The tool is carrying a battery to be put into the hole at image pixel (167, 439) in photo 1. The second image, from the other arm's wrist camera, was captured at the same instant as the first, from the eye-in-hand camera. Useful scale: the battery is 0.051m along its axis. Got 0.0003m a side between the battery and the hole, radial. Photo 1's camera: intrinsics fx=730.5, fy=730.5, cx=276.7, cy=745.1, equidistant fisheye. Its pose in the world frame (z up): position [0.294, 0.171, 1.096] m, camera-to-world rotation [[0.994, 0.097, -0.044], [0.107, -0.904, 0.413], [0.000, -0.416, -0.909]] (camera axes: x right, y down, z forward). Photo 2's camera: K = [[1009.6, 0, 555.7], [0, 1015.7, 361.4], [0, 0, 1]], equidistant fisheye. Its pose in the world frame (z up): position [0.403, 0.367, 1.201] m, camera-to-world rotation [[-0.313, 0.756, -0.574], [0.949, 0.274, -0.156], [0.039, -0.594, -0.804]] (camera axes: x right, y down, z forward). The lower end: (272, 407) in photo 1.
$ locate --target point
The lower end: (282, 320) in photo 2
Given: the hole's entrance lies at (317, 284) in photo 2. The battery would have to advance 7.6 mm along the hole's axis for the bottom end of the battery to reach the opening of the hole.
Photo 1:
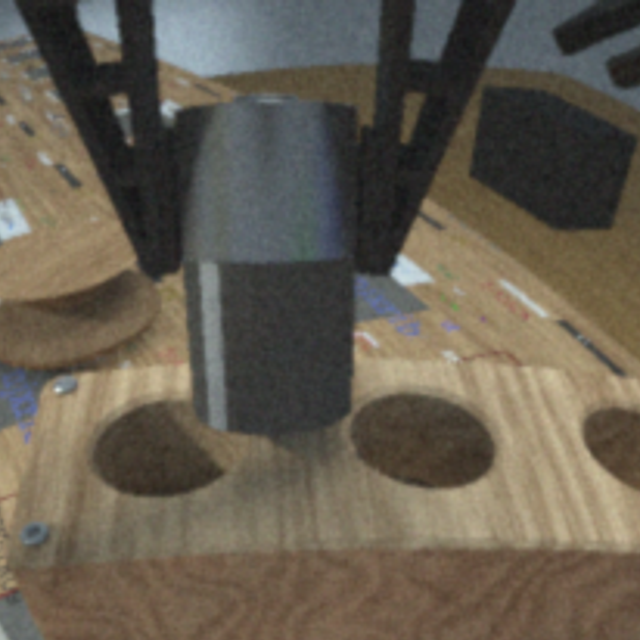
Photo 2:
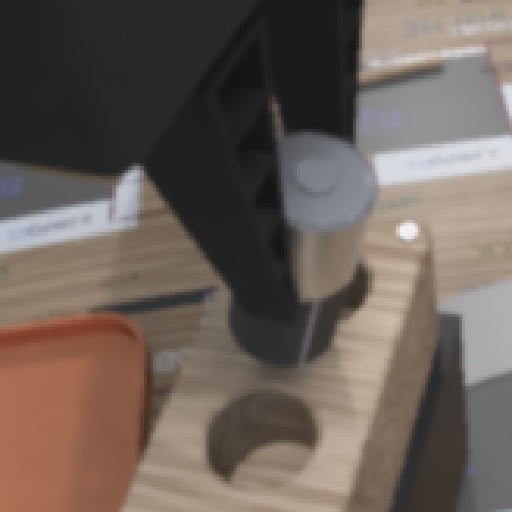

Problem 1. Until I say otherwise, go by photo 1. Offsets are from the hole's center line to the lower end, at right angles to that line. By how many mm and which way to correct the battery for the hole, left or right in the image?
18.2 mm left

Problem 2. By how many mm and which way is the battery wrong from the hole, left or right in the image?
18.2 mm right

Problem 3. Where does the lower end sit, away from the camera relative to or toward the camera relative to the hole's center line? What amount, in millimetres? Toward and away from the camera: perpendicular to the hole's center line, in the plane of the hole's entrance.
toward, 2.9 mm

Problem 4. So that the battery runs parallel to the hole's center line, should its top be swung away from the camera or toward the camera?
toward

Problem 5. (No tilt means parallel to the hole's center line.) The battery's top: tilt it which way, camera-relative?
Toward the camera.
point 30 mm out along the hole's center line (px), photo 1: (145, 293)
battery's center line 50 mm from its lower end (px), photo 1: (265, 104)
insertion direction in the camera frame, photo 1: [0.00, 0.42, 0.91]
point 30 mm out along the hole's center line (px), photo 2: (299, 198)
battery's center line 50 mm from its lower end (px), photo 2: (314, 178)
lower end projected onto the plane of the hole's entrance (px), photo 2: (287, 340)
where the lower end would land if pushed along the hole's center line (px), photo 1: (273, 440)
